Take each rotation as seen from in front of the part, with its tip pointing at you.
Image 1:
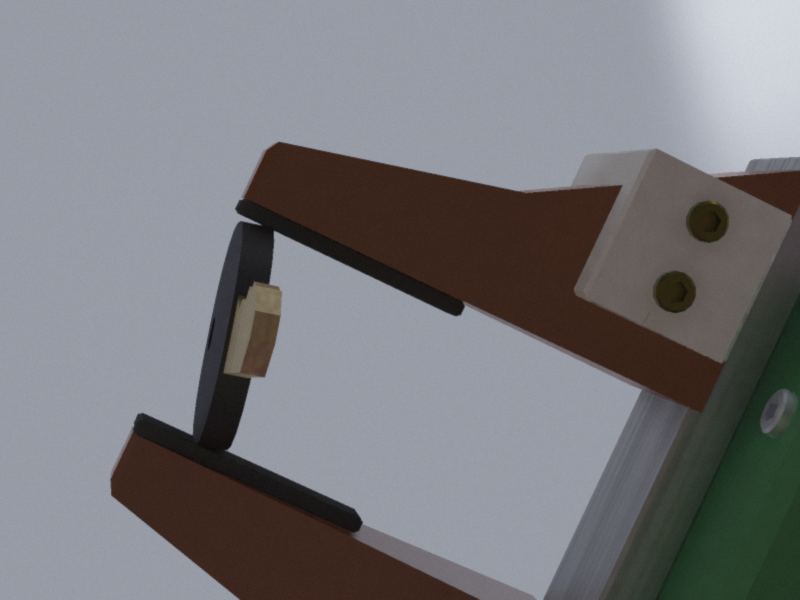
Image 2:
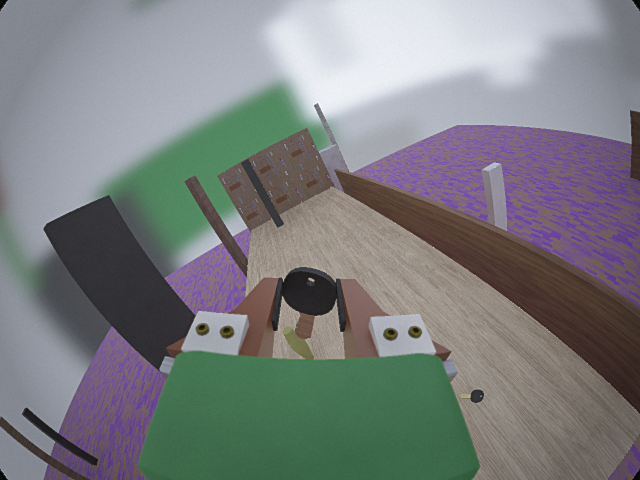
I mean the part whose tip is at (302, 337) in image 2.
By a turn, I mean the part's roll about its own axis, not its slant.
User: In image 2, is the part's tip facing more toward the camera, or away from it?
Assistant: Away

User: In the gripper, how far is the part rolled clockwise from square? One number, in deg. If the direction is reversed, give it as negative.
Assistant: -14

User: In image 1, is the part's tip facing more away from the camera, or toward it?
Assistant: Toward
